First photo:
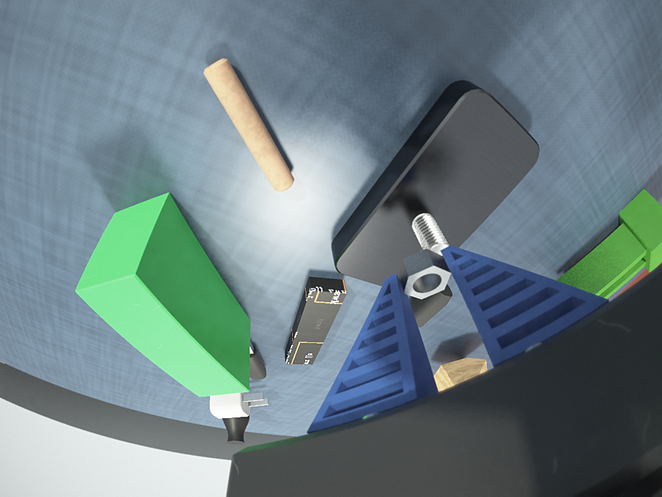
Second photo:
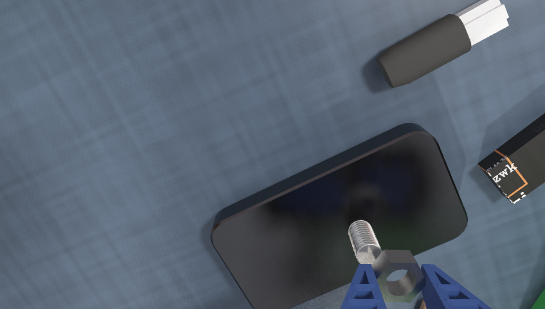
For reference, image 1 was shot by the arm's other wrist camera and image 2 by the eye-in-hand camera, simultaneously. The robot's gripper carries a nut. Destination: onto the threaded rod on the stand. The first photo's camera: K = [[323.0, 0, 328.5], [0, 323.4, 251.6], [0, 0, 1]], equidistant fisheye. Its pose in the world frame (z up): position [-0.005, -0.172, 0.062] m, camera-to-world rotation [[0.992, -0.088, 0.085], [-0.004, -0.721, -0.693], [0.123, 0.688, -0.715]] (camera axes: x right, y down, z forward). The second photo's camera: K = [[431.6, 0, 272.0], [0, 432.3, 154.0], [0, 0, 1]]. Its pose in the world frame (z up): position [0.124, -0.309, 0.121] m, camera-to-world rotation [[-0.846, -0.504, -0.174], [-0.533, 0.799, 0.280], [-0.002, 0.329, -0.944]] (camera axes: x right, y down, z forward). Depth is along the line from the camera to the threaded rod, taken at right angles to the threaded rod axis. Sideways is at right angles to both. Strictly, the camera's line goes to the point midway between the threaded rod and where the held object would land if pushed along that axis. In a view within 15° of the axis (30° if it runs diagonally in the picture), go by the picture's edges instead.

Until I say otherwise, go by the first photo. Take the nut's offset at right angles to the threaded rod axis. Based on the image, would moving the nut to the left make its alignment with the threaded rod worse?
Yes
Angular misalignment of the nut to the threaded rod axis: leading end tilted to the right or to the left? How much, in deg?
2.2 degrees right
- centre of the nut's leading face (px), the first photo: [420, 265]
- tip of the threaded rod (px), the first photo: [438, 253]
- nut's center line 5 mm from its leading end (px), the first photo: [424, 276]
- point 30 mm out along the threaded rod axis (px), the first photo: [468, 316]
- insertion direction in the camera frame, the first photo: [-0.12, -0.69, 0.72]
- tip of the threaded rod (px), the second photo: [369, 255]
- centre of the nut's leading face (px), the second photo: [393, 268]
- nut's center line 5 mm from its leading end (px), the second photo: [397, 276]
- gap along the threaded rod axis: 3.9 mm
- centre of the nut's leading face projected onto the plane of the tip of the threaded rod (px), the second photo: [390, 262]
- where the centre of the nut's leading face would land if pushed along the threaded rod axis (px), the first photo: [417, 258]
